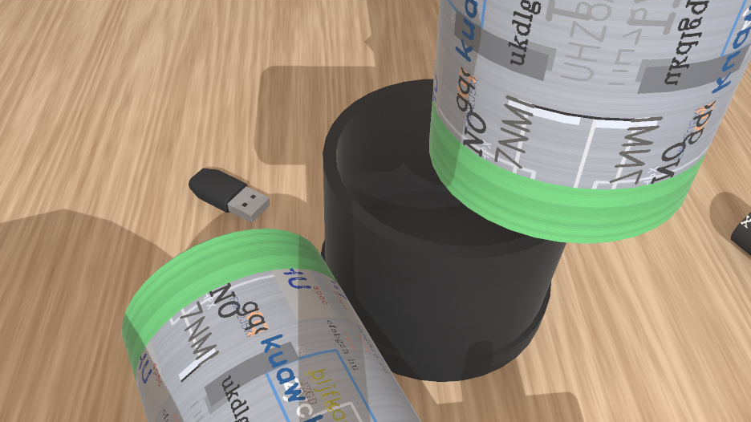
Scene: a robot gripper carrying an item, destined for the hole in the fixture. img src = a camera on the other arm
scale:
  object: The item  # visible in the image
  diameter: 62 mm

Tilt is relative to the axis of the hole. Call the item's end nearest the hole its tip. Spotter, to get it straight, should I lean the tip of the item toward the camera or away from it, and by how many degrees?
Away from the camera, 1.8°
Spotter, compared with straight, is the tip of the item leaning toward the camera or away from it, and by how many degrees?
Toward the camera, 1.8°
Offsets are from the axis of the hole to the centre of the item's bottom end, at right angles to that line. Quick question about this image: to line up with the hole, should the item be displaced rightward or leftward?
It should be displaced leftward.
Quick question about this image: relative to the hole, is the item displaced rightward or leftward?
It's displaced rightward.
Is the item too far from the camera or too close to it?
Too close to the camera, by 19.4 mm.
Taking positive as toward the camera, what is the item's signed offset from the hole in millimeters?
+19.4 mm
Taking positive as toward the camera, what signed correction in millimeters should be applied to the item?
-19.4 mm
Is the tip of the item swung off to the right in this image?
Yes.
